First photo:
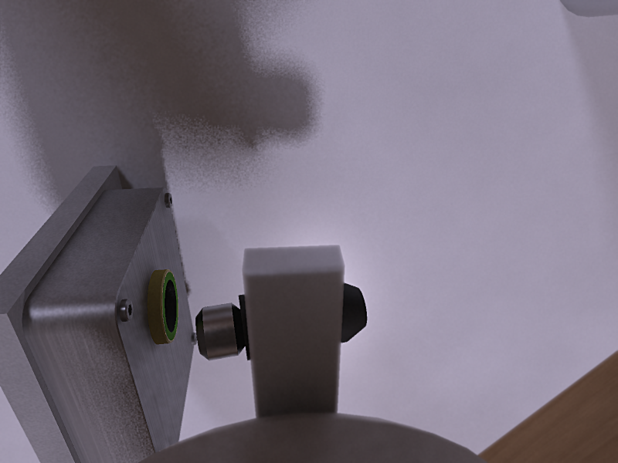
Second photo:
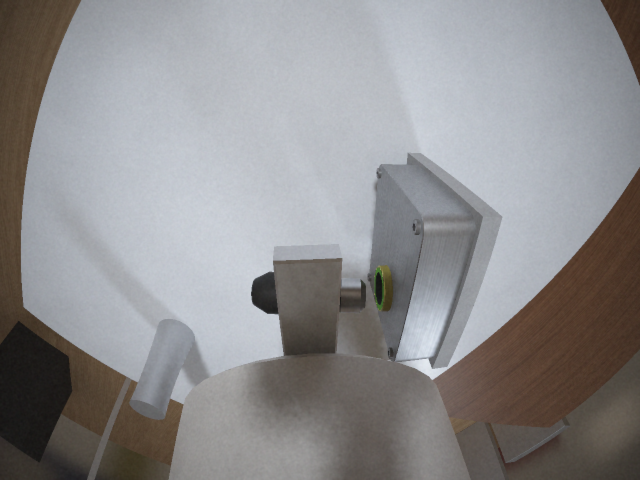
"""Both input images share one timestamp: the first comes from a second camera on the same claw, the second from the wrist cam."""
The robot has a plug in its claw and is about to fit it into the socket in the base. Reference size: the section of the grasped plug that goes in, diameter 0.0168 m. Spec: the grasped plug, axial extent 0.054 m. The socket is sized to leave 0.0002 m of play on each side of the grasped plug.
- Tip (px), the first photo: (198,335)
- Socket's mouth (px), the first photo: (170,305)
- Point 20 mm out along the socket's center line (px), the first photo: (232,301)
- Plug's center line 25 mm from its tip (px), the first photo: (276,321)
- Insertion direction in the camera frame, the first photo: [-0.99, 0.06, -0.09]
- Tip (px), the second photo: (364,295)
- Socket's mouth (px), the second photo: (378,288)
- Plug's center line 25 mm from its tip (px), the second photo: (312,294)
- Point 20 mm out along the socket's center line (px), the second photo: (340,290)
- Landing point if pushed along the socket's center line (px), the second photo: (384,294)
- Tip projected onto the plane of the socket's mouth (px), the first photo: (167,337)
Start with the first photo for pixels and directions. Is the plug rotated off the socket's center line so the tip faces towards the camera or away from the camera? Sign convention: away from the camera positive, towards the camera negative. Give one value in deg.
-4
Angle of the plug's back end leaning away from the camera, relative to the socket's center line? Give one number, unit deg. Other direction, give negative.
4
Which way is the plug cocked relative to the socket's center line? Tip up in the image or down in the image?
Down
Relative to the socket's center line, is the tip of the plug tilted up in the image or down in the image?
Down
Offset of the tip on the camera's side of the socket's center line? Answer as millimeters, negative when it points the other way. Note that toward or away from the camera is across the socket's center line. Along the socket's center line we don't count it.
5.0
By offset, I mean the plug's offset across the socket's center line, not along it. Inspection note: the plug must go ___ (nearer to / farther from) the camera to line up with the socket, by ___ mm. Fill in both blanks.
Farther from, 5.0 mm
